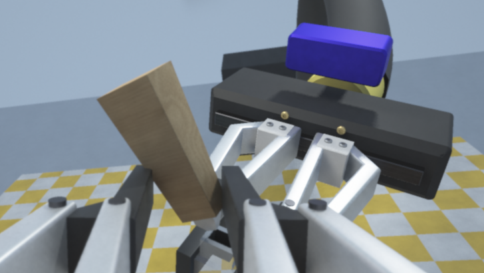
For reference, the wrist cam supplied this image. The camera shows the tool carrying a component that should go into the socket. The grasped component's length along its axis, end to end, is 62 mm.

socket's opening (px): (222, 237)
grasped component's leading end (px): (213, 228)
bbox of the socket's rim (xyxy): [207, 228, 237, 248]
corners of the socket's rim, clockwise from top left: (215, 228), (237, 237), (230, 248), (207, 238)
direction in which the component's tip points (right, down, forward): [0.46, 0.87, 0.17]
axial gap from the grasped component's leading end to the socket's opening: 3.8 mm
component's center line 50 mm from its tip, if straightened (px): (219, 109)
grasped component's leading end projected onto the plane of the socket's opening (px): (213, 235)
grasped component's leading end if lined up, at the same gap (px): (223, 230)

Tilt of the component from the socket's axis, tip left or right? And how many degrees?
right, 29 degrees

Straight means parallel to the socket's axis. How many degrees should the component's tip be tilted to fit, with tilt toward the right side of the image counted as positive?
-29°

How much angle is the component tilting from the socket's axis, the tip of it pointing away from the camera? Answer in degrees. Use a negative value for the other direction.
-15

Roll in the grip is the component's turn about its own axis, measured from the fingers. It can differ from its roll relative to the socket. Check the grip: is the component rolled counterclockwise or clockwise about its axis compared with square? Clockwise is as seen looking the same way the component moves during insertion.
clockwise

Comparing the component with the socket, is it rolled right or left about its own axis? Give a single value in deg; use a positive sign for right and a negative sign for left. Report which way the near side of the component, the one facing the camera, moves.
5

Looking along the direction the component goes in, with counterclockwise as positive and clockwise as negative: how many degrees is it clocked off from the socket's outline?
5°

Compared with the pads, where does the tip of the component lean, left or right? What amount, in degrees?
right, 28 degrees
